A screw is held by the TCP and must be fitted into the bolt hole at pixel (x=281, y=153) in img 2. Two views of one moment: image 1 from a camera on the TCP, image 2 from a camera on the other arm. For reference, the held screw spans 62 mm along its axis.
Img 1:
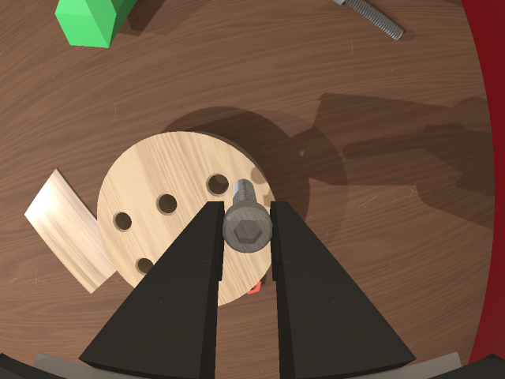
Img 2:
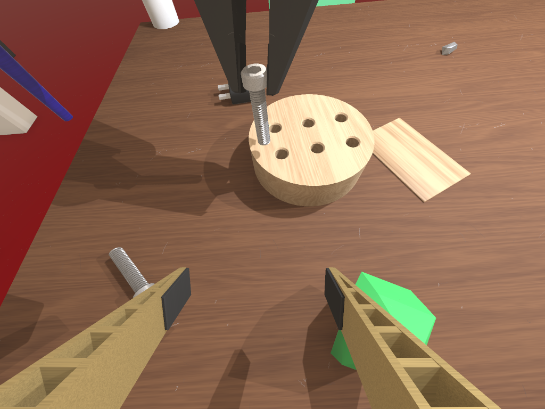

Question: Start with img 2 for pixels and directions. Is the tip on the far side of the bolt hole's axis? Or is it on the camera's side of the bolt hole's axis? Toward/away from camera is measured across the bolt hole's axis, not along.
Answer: far side

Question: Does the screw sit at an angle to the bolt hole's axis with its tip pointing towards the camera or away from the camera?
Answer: towards

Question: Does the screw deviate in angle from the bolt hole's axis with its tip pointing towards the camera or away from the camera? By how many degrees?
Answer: towards, 3 degrees
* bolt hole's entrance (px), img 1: (218,184)
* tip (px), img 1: (243,188)
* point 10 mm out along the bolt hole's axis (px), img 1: (216,188)
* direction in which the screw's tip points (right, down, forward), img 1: [-0.04, -0.26, 0.97]
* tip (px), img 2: (264,141)
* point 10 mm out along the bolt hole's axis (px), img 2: (281,146)
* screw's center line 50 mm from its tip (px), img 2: (256,87)
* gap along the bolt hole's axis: 14.3 mm
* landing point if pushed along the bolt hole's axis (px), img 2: (265,151)
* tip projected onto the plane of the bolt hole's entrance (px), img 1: (243,183)
